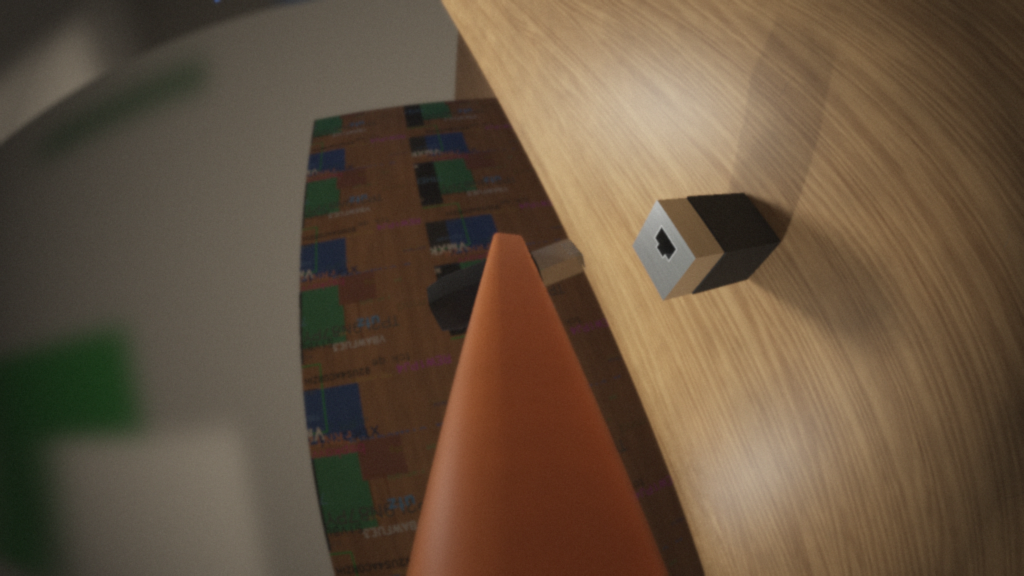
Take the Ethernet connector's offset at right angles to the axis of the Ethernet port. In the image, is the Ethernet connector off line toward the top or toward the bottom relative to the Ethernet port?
Toward the top
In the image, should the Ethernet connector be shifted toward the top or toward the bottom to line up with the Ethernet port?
Toward the bottom
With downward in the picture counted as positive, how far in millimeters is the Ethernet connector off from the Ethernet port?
-1 mm
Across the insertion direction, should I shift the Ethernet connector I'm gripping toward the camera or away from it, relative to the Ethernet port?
I should shift it away from the camera.
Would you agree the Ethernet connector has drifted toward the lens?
Yes
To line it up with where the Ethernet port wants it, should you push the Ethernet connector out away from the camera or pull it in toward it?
Push out
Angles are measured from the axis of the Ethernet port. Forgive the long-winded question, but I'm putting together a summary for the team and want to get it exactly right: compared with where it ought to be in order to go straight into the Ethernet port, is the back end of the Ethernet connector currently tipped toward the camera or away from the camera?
Away
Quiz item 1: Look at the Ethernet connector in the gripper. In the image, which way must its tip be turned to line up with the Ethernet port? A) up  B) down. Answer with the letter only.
B
